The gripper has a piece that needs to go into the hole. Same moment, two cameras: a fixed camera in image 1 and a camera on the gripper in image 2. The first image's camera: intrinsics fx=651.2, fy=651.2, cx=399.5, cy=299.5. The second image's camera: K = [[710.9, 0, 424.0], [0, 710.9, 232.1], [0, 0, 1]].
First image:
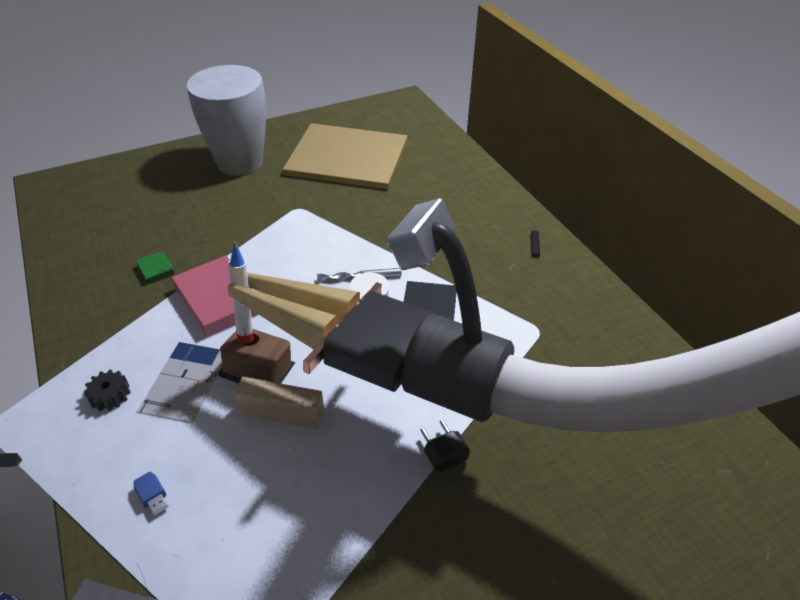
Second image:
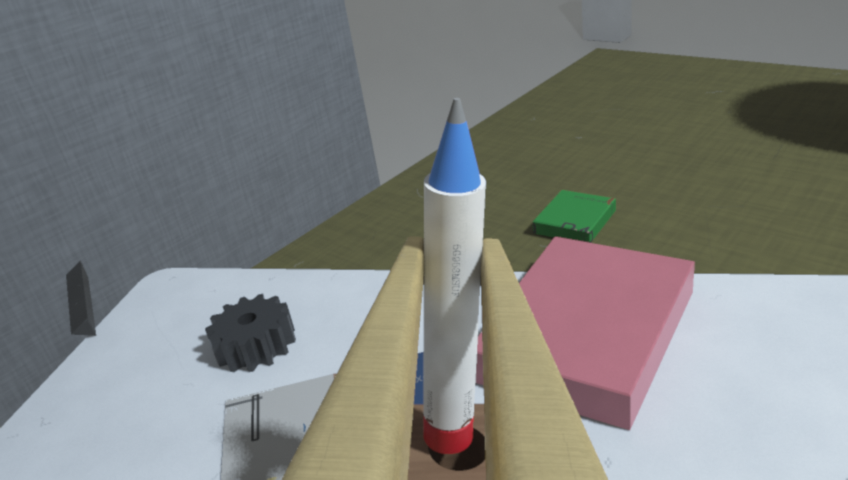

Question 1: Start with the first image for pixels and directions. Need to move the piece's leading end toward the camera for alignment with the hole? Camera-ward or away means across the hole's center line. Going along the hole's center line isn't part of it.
no
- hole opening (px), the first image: (249, 339)
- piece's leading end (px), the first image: (245, 339)
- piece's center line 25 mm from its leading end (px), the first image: (243, 318)
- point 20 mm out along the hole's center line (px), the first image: (247, 323)
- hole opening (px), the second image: (458, 446)
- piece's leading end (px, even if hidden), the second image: (447, 437)
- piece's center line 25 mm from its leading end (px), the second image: (449, 374)
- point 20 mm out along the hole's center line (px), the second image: (460, 397)
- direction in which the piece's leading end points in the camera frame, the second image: [0.00, 0.86, 0.51]
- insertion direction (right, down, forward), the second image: [0.00, 0.86, 0.51]
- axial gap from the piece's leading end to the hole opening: 1.6 mm
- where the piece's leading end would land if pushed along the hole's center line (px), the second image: (447, 441)
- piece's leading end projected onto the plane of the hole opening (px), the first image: (245, 340)
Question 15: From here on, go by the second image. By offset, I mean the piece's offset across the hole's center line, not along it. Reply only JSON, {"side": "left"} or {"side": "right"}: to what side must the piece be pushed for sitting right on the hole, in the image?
{"side": "right"}
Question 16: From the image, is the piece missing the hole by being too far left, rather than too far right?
Yes
